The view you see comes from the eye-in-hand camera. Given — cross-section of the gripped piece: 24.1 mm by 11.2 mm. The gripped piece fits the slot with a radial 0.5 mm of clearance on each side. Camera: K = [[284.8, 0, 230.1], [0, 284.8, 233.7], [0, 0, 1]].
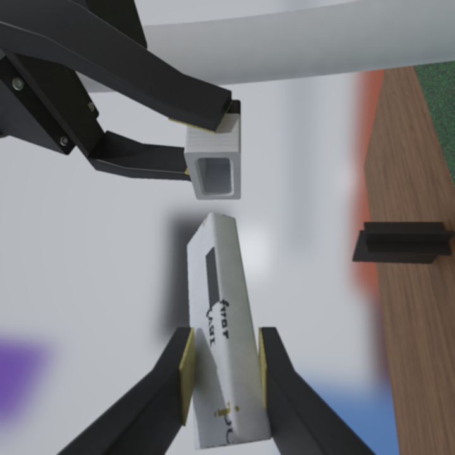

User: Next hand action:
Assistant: Tilt the gripped piece's rear end 6.4° to the left and 13.5° further from the camera, pivoting on its tip. Roll it 31.0° anticlockwise, as seen from its rear end. Shift the gripped piece 1.4 mm to the right and 6.0 mm nearer to the camera. Then push it straight in.
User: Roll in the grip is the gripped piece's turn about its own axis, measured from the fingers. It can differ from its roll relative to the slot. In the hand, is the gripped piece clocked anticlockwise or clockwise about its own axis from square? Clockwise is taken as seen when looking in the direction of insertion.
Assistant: Clockwise
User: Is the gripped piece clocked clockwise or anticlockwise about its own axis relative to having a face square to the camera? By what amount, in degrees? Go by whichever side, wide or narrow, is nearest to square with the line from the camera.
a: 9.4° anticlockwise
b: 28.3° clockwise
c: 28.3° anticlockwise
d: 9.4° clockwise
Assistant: b
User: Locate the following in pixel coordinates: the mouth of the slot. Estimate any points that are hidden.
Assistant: (215, 179)
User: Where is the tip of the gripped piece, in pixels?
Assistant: (210, 232)
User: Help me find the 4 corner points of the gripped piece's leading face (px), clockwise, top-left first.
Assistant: (210, 211), (235, 217), (209, 250), (187, 245)
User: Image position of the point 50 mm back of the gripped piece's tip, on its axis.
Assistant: (223, 367)
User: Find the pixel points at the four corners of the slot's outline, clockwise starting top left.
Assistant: (196, 159), (229, 159), (231, 194), (204, 195)
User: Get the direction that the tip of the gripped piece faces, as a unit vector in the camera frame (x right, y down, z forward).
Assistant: [-0.12, -0.80, 0.59]
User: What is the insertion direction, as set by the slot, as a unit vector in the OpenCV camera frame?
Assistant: [0.01, -0.92, 0.40]
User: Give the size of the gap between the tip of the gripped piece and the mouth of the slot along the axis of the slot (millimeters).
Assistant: 21.5 mm
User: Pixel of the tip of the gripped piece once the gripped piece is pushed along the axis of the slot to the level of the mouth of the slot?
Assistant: (212, 186)
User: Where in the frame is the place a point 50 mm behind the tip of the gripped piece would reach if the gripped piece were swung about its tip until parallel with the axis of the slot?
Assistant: (204, 371)
